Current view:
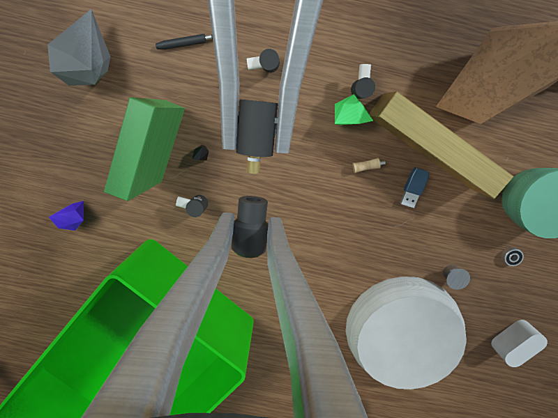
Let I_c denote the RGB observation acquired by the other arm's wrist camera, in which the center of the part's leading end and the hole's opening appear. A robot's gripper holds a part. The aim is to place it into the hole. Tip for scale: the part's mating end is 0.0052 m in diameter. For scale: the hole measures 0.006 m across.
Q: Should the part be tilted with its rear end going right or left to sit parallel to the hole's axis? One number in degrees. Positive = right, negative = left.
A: 0.6
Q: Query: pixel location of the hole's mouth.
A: (253, 199)
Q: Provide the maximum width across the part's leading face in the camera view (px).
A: 13
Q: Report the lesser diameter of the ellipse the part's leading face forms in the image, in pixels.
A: 2
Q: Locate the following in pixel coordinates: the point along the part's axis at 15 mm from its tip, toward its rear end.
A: (256, 135)
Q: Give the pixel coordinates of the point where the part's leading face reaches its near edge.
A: (252, 173)
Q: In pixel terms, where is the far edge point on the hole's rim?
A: (253, 197)
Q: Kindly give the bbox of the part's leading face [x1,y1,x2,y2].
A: [246, 171, 259, 173]
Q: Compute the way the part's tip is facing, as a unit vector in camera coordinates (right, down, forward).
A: [-0.10, 0.95, 0.30]
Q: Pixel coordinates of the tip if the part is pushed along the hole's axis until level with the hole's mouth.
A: (250, 199)
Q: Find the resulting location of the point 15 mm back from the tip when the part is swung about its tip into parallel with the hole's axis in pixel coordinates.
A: (256, 135)
